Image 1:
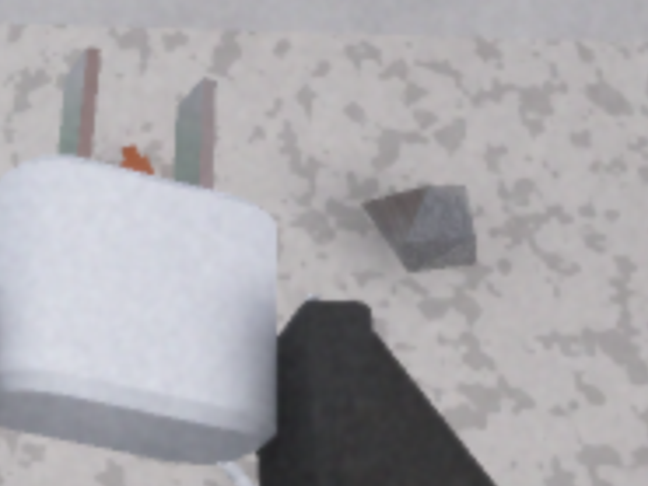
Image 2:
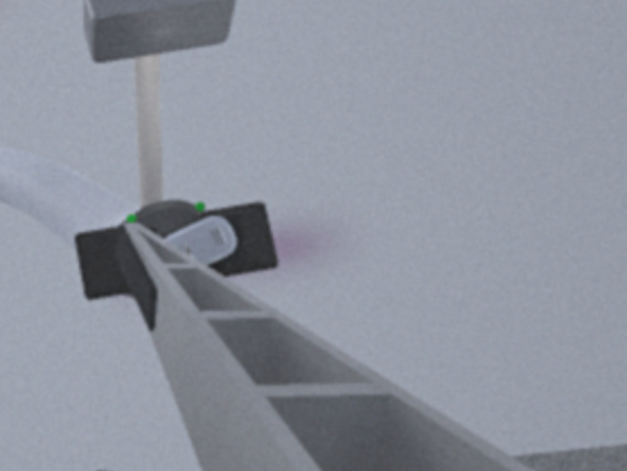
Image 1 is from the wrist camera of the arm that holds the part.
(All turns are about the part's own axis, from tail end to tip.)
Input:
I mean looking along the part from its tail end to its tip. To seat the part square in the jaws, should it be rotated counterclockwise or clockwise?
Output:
Counterclockwise
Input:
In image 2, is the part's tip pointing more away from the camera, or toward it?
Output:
Toward
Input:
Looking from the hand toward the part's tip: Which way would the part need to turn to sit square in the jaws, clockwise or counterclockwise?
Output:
Counterclockwise
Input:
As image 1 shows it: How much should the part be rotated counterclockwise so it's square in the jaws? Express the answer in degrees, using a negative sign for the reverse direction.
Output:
+15.3
